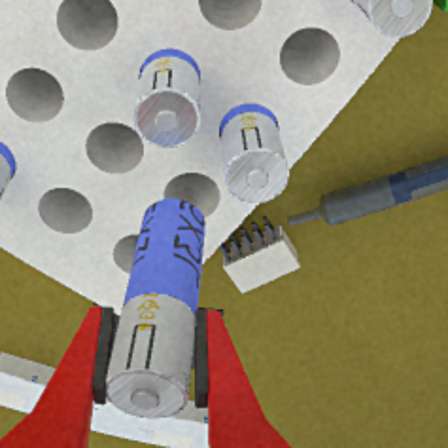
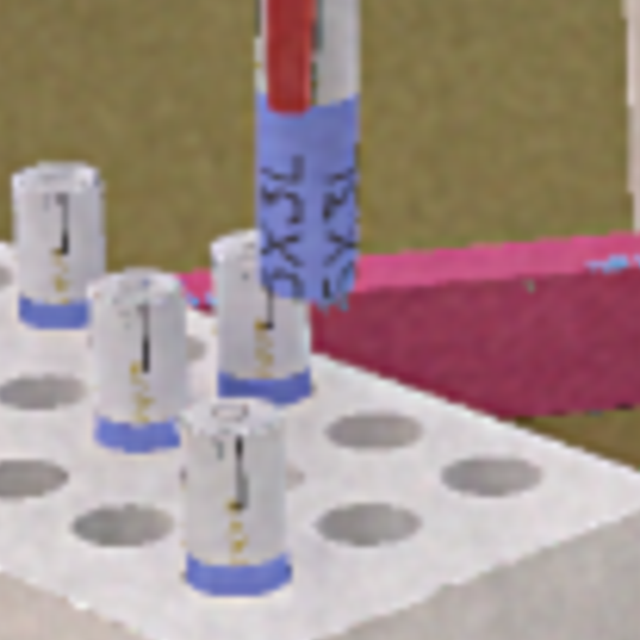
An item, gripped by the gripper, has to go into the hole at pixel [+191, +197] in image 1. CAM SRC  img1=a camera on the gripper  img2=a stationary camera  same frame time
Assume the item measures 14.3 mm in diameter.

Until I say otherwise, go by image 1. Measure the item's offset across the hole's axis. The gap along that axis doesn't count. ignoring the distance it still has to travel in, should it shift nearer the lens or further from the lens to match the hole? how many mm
further from the lens, 8 mm
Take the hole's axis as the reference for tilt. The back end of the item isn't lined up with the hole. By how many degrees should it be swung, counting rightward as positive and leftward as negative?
+4°
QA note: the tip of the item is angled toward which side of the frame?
Right
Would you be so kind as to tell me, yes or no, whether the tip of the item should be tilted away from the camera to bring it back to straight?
Yes
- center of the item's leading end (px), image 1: (174, 222)
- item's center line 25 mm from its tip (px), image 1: (161, 298)
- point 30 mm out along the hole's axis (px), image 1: (192, 266)
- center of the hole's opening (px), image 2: (375, 431)
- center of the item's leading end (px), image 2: (307, 282)
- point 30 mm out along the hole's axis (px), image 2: (366, 239)
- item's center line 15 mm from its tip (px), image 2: (307, 188)
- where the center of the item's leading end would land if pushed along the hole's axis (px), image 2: (314, 438)
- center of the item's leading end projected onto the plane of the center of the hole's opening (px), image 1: (176, 169)
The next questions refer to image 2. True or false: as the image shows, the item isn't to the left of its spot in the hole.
False
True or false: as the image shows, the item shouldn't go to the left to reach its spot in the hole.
True
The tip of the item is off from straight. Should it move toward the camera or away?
toward
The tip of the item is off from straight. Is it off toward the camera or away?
away
